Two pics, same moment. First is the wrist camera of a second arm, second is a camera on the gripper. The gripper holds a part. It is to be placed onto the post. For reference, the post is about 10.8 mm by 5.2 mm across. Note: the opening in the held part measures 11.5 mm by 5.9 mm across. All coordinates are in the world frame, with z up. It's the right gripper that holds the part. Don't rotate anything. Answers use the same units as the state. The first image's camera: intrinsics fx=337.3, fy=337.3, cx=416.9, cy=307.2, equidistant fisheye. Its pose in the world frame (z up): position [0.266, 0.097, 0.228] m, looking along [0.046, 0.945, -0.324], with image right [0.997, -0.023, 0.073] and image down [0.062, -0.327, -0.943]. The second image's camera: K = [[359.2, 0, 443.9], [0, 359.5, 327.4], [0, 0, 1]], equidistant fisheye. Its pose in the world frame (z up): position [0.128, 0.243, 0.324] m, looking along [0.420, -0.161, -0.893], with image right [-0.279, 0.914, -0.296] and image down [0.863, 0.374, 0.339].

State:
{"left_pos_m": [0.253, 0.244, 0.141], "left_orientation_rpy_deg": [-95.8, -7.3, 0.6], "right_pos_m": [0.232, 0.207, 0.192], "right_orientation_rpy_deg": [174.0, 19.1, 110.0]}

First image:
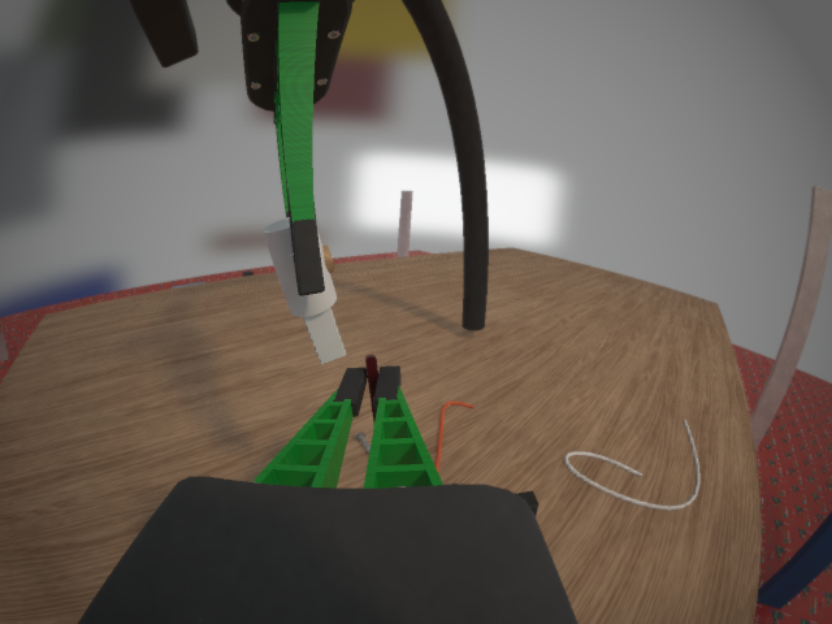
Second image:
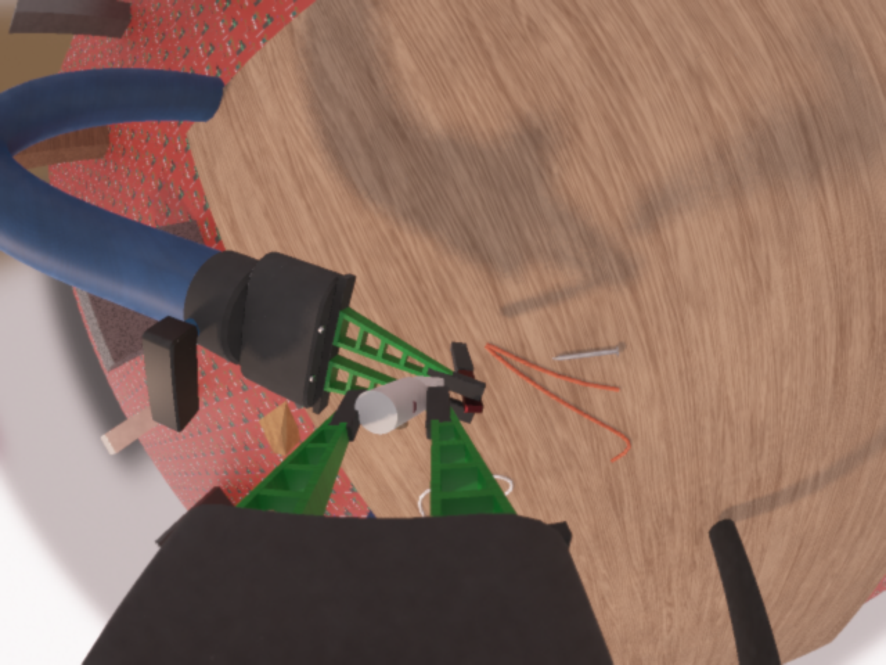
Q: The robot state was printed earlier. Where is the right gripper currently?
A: [0.232, 0.207, 0.192]
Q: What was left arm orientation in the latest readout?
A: [-95.8, -7.3, 0.6]
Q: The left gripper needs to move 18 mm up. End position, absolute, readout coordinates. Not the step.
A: [0.253, 0.244, 0.159]
